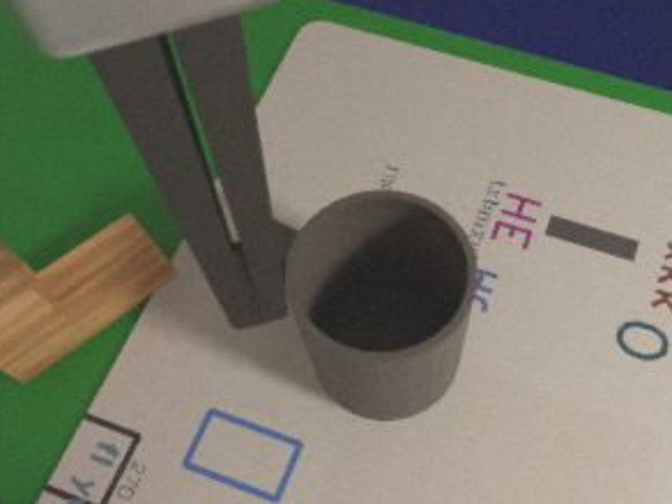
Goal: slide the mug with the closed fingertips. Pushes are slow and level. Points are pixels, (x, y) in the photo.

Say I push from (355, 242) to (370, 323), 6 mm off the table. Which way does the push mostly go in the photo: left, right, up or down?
down

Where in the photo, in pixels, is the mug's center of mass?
(372, 314)

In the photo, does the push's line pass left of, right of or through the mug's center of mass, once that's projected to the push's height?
Through it

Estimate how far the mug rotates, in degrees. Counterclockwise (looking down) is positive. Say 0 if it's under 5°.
0
